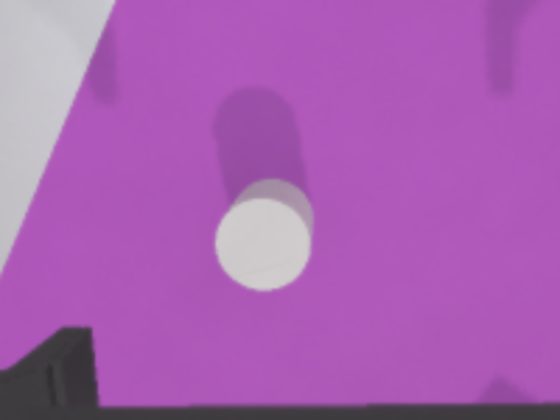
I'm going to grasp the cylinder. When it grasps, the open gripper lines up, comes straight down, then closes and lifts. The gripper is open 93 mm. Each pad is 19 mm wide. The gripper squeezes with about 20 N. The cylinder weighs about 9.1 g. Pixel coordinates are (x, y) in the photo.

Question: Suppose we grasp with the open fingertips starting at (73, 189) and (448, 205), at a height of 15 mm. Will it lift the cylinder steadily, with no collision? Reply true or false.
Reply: true
